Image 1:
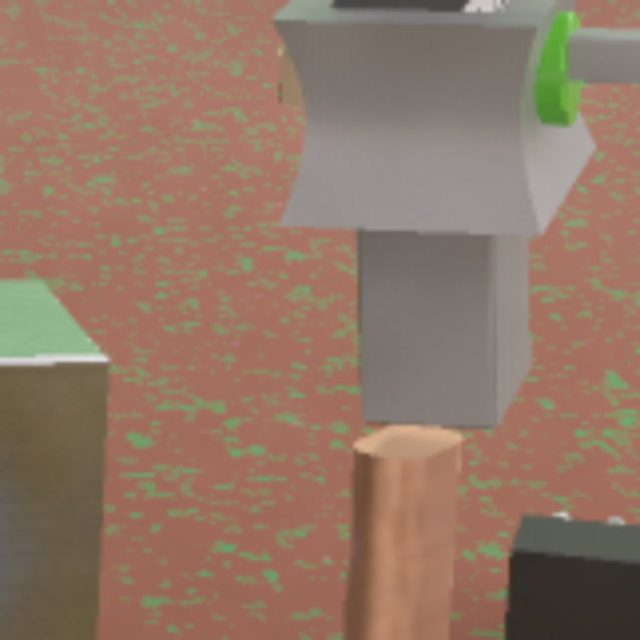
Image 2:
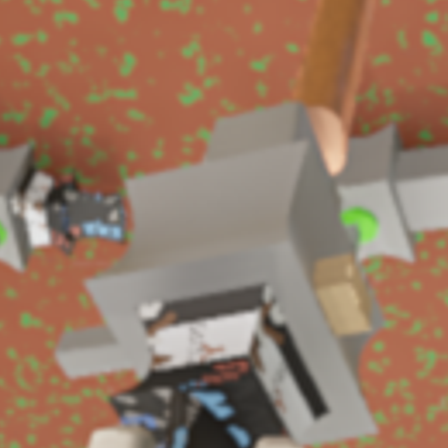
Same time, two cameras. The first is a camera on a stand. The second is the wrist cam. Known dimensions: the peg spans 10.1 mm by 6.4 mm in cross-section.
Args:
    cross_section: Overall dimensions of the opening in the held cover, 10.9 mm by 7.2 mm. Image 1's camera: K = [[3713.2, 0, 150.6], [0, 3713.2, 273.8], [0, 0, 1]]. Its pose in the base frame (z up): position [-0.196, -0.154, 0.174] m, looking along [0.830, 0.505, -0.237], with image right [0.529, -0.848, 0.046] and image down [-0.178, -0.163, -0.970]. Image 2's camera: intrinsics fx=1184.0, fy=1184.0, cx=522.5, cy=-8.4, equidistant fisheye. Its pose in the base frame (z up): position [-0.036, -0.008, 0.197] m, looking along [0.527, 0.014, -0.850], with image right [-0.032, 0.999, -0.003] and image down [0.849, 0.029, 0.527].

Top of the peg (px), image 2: (315, 141)
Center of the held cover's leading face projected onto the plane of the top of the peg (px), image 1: (443, 451)
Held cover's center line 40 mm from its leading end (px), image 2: (221, 427)
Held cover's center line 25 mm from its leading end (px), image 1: (439, 76)

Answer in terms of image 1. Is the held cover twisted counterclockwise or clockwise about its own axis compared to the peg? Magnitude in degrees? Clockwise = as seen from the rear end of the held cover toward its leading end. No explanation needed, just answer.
Counterclockwise, 16 degrees

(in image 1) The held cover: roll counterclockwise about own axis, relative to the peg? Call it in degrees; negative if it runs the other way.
16
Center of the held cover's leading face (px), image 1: (447, 396)
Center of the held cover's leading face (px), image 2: (279, 161)
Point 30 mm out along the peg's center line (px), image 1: (433, 56)

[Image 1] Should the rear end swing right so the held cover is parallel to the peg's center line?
Yes

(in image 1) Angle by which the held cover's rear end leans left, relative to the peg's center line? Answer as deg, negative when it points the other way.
5
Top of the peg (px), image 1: (408, 441)
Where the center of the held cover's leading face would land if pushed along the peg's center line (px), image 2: (286, 137)

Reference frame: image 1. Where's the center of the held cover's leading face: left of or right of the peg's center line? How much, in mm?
Right, 2.7 mm
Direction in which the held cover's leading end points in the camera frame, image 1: [0.05, 0.95, 0.30]
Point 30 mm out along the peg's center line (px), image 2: (271, 341)

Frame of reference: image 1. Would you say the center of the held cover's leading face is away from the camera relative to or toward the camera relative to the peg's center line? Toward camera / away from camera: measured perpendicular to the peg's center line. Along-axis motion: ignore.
Toward

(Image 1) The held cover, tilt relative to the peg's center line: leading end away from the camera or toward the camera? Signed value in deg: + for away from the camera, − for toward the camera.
4

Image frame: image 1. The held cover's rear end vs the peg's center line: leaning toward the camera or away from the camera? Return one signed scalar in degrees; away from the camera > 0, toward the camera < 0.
-4

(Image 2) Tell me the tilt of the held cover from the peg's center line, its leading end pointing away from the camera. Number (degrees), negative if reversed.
7

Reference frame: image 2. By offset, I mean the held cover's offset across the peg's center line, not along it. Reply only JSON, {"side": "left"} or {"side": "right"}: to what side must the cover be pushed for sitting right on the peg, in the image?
{"side": "right"}

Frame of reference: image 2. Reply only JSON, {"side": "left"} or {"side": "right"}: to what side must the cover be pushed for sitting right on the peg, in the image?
{"side": "right"}
